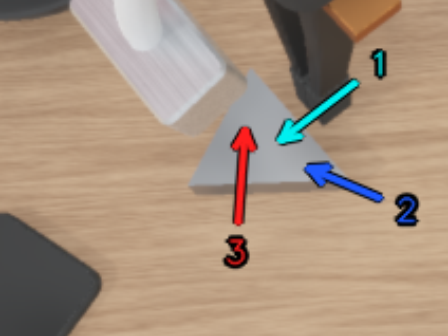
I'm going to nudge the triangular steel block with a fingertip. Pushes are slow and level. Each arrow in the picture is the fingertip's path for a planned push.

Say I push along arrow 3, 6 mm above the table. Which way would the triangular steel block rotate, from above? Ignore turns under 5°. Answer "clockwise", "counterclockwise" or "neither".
clockwise
